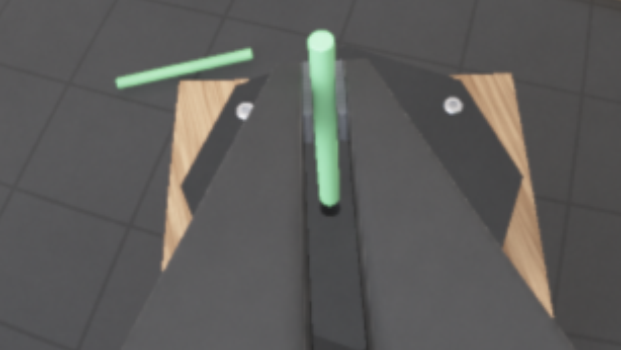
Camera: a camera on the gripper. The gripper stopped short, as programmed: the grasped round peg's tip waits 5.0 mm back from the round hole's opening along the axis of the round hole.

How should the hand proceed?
It's lined up and straight, so guide it straight in.
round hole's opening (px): (330, 207)
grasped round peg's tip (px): (329, 197)
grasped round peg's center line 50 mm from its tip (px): (322, 58)
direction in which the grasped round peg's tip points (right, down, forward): [-0.04, 0.63, 0.78]
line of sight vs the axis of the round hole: 26°
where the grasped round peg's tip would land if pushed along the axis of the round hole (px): (330, 207)
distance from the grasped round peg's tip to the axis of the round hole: 0 mm
